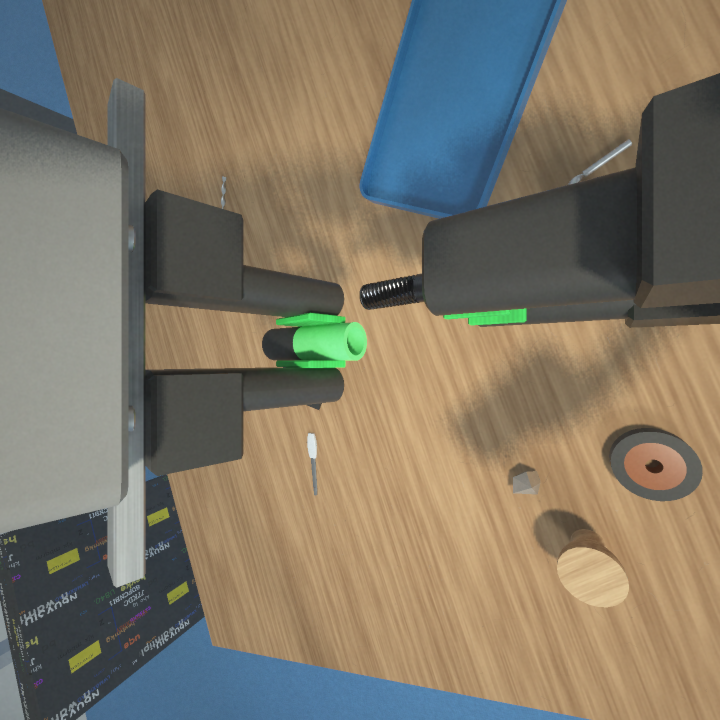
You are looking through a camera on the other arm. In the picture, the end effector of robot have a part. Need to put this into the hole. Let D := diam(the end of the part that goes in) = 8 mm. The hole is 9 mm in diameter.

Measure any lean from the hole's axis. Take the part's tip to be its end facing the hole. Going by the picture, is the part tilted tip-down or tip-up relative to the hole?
tip-down
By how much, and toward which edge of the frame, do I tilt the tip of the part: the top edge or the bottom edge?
2° toward the top edge
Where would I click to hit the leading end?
[366, 297]
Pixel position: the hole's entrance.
[355, 341]
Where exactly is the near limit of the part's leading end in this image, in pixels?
[359, 297]
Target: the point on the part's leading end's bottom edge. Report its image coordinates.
[367, 309]
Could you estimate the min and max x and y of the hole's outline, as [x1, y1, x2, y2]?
[347, 327, 363, 355]
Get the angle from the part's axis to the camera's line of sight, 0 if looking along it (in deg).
56
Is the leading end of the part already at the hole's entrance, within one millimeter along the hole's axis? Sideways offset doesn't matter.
No
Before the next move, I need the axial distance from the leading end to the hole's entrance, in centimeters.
0.45
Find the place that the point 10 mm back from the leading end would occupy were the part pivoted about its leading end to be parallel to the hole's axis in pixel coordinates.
[394, 293]
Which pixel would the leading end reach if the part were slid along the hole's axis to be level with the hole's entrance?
[354, 298]
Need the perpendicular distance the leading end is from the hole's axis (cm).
1.34
